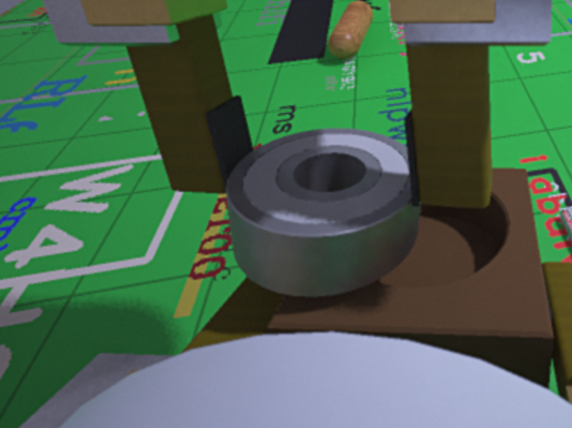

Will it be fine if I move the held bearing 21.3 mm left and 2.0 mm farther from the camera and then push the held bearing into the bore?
No. That move goes the wrong way. Tilt the held bearing's rear end 6 deg left and 2 deg farther from the camera, pivoting on its leading end. Shift the held bearing 21.3 mm right and 2.0 mm farther from the camera. Then push it straight in.
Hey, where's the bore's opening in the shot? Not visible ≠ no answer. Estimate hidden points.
[424, 220]
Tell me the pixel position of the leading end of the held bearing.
[331, 224]
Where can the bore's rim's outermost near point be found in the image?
[439, 282]
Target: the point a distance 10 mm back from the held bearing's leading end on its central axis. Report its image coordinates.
[330, 187]
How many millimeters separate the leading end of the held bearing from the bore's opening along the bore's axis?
4.4 mm
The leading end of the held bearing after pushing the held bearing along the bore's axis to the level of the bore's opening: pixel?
[333, 240]
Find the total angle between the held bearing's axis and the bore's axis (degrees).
6 deg
